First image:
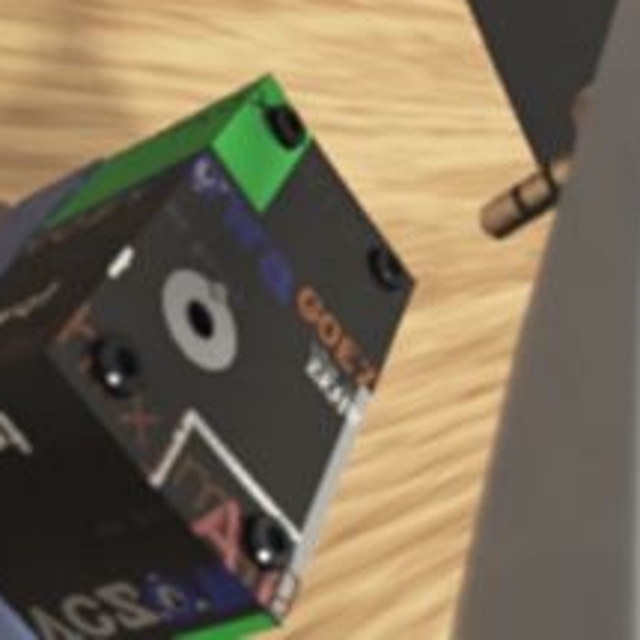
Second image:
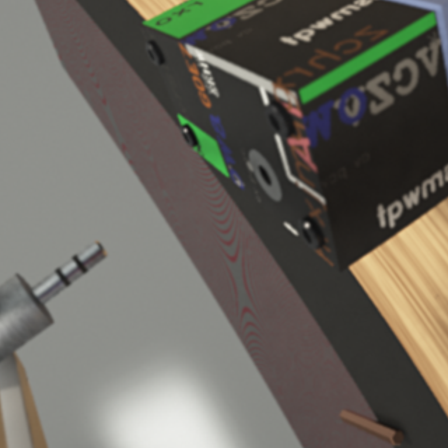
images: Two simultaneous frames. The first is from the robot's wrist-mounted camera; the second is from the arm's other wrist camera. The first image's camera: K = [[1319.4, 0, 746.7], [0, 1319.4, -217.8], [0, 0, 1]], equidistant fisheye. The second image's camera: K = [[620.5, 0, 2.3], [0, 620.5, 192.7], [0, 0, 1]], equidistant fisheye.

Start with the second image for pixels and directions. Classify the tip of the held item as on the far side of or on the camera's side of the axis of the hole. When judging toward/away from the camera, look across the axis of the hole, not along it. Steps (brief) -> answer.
The second image: tip at x=102, y=246, hole at x=265, y=175
The first image: tip at x=488, y=225, hole at x=199, y=319
Let g be the gap along the axis, d the offset away from the second image's camera, and s the offset downward in the second image
s ≈ -3.0 mm
In the second image it looks 28.7 mm out along the axis: 0.95 g + 0.31 d = 28.7
In the first image it looks 3.0 mm across the axis (down is positive): -0.81 d - 0.59 s = 3.0
Solving: g = 30.7 mm, d = -1.5 mm
So: camera's side

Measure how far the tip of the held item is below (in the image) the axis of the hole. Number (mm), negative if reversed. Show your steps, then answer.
Tip at x=102, y=246, hole at x=265, y=175
Gap along the axis ≈ 30.7 mm
Pushed straight in, it lands at x=259, y=158
Its miss has a component of 17.5 px up in the image
Scale that way ≈ 5.85 px/mm
Offset = 17.5 / 5.85 = 3.0 mm
So: -3.0

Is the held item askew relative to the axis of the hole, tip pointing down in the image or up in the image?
up
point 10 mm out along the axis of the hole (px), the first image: x=279, y=284
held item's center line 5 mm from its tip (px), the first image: x=531, y=198
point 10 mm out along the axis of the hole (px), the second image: x=217, y=203
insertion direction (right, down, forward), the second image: [0.88, -0.48, -0.07]
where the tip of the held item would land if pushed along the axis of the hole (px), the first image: x=222, y=344
